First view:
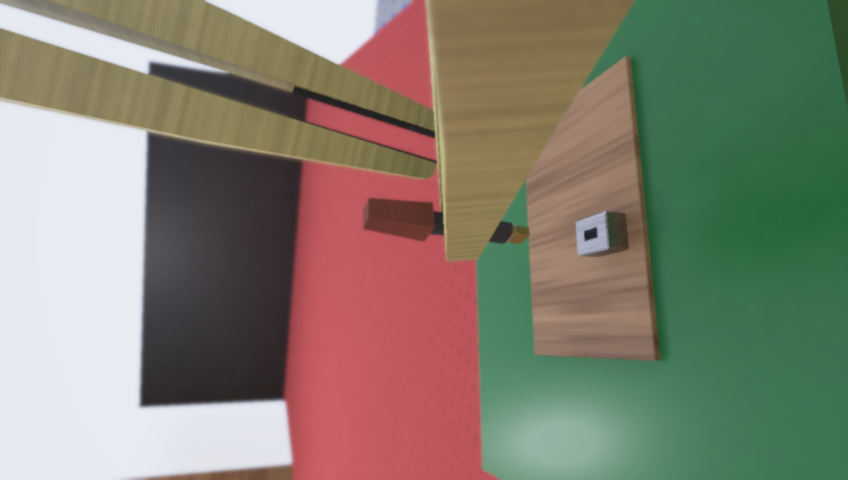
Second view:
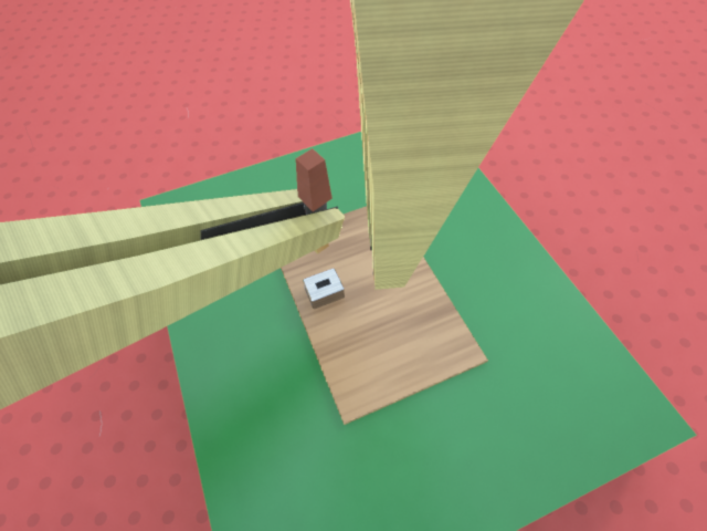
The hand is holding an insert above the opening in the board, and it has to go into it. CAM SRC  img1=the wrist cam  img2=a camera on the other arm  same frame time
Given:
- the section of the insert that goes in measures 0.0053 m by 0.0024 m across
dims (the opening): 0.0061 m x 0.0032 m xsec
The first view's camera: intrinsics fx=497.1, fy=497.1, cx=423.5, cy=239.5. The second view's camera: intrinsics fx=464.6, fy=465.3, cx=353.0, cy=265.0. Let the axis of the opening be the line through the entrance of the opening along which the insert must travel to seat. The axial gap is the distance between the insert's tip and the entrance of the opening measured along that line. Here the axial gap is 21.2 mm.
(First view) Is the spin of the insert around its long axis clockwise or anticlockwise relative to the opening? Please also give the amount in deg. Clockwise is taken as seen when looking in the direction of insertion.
17 deg anticlockwise
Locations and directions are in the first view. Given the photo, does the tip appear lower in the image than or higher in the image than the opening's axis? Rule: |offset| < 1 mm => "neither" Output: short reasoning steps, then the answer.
Tip at (524, 235), opening at (590, 234)
Gap along the axis ≈ 21.2 mm
Pushed straight in, it lands at (587, 240)
Its miss has a component of 6.3 px toward the bottom of the picture
Scale that way ≈ 3.38 px/mm
Offset = 6.3 / 3.38 = 1.9 mm
Answer: lower
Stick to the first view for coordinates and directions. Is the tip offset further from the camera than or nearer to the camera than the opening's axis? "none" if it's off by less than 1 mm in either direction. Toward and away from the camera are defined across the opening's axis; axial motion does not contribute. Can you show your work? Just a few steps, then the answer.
The first view: tip at (524, 235), opening at (590, 234)
The second view: tip at (321, 248), opening at (323, 283)
Let g be the gap along the axis, d the offset away from the first view's camera, and s the offset downward in the first view
s ≈ 1.9 mm
In the first view it looks 17.6 mm out along the axis: 0.79 g + 0.61 d = 17.6
In the second view it looks 1.4 mm across the axis (right is positive): 1.0 d + 0.02 s = 1.4
Solving: g = 21.2 mm, d = 1.4 mm
Answer: further
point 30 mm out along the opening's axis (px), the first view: (500, 227)
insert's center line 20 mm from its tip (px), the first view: (460, 226)
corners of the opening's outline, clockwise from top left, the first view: (583, 231), (597, 226), (597, 237), (584, 241)
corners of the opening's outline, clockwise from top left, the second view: (314, 283), (328, 277), (331, 284), (317, 289)
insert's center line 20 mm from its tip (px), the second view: (317, 215)
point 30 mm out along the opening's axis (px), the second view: (315, 238)
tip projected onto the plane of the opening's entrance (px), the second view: (325, 279)
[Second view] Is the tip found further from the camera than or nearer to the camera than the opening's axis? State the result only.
further
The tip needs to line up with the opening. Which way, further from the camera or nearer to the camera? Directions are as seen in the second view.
nearer
